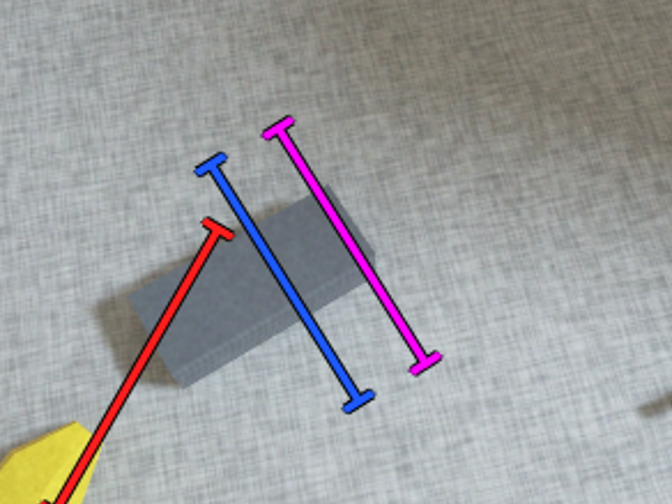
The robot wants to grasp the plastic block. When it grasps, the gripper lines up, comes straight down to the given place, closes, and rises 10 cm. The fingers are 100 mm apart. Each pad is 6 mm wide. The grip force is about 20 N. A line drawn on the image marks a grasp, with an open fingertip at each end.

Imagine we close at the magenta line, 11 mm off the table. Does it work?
Yes
